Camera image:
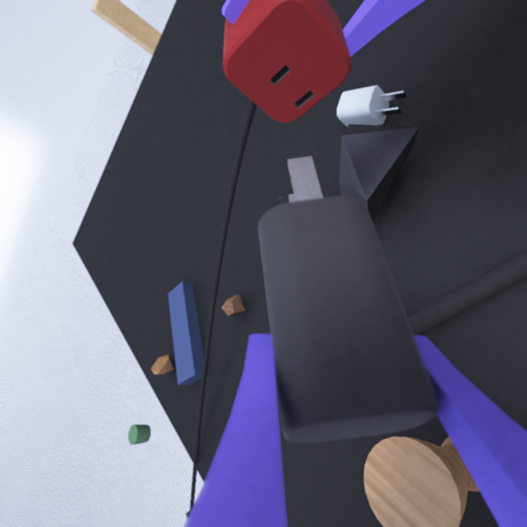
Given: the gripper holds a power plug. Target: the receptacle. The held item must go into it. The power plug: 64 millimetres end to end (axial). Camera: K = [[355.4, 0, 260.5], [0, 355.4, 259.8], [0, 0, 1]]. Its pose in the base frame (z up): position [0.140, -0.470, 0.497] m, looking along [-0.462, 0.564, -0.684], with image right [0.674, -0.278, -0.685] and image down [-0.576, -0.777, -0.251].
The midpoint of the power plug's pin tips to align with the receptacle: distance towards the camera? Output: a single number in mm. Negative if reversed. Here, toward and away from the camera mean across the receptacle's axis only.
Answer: -1.7
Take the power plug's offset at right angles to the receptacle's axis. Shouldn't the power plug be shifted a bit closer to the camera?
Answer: No
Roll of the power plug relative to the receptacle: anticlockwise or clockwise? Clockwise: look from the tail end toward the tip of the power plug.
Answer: Clockwise
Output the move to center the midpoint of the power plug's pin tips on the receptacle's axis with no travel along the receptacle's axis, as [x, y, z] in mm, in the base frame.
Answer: [0.0, -0.3, -2.1]
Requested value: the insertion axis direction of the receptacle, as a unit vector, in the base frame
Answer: [0.23, 0.97, -0.12]
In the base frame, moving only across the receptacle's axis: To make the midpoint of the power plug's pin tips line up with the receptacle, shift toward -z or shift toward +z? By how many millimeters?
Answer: 2.1 mm -z
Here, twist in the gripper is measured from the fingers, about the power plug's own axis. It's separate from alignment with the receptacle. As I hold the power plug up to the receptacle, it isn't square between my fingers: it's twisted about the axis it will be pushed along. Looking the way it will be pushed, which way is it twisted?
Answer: Counterclockwise
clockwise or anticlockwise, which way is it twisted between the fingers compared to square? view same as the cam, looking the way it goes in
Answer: anticlockwise
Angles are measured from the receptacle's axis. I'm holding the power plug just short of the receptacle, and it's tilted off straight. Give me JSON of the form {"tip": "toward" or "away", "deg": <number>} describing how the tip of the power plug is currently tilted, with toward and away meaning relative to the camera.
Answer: {"tip": "away", "deg": 2}
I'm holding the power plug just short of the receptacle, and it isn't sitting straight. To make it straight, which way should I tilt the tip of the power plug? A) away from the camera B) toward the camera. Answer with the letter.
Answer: B
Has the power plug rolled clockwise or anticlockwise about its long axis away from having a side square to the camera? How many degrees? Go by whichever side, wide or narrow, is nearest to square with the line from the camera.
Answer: 10° clockwise
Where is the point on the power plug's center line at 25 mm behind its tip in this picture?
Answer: (316, 250)
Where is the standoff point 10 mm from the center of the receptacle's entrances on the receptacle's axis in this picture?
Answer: (294, 106)
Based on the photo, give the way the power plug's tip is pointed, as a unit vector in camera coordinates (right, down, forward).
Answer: [-0.10, -0.82, 0.57]
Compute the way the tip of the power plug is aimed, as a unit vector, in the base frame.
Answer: [0.14, 0.98, -0.12]
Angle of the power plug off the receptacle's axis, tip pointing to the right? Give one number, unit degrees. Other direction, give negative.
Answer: -4
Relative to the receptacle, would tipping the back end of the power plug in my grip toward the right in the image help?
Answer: No
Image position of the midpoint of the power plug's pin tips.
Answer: (299, 177)
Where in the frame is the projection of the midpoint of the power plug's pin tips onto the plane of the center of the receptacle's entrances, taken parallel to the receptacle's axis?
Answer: (288, 83)
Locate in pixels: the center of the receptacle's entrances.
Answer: (292, 87)
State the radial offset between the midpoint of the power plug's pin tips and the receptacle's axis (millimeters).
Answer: 2.1
